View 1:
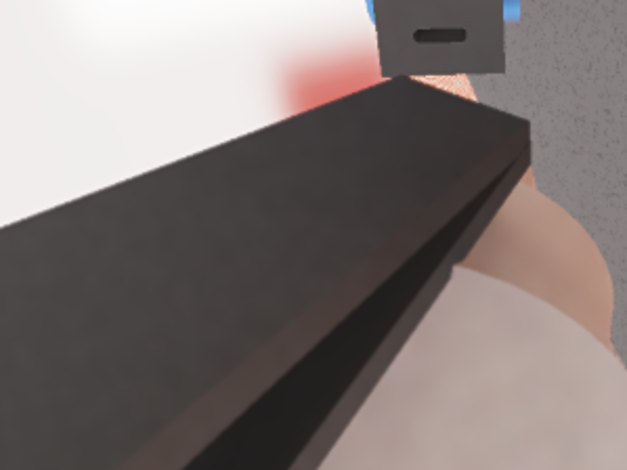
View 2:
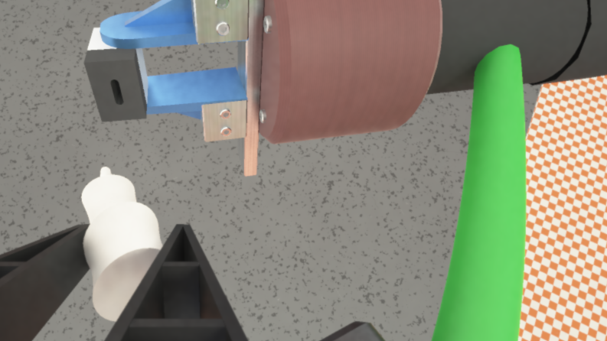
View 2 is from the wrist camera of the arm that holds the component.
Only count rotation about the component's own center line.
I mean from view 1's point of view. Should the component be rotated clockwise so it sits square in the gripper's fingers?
no
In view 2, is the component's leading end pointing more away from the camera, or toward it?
away
